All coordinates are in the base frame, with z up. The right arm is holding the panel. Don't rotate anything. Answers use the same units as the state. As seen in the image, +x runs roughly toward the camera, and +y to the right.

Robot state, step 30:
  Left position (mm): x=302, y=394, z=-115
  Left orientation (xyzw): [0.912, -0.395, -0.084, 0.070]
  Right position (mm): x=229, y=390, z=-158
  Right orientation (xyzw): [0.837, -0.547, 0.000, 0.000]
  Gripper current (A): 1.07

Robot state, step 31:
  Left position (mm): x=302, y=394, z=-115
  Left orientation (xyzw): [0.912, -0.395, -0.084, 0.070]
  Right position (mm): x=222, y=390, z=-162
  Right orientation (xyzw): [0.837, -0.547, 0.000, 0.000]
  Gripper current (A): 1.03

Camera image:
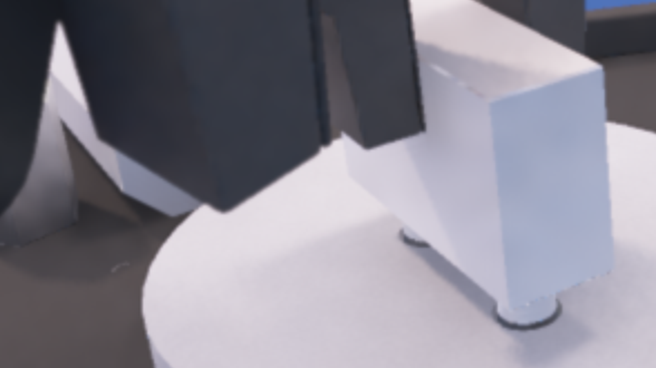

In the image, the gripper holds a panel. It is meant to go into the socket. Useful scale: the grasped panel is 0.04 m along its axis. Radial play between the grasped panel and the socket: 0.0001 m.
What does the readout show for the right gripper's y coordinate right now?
390 mm
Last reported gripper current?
1.03 A
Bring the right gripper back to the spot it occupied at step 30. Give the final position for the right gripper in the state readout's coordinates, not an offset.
x=229, y=390, z=-158
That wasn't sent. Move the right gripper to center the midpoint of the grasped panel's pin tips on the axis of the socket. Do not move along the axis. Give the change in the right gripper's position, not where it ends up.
x=0, y=0, z=0
